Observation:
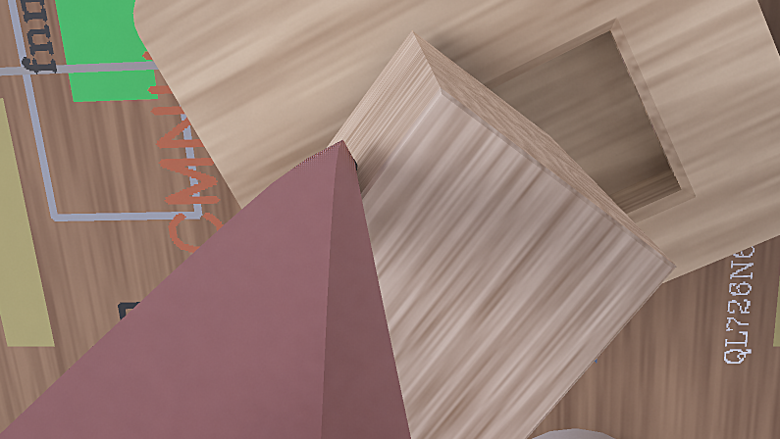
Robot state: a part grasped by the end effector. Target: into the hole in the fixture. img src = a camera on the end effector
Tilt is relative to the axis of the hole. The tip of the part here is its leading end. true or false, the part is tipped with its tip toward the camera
false
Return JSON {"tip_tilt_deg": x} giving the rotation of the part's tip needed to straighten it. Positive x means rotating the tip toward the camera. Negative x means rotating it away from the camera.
{"tip_tilt_deg": 5}
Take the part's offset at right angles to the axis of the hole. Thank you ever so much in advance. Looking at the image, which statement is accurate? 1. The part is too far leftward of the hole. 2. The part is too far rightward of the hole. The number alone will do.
1
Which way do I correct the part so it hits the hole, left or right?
right
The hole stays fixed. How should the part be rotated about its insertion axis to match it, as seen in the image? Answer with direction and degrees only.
clockwise 26 degrees
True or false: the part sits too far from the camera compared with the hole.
True
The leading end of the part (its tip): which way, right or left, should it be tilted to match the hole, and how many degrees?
Right, 7°
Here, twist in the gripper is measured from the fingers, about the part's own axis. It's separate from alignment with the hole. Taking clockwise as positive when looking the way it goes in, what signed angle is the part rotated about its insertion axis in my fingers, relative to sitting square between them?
-26°
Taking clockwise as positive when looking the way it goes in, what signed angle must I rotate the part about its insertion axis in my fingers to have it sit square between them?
26°
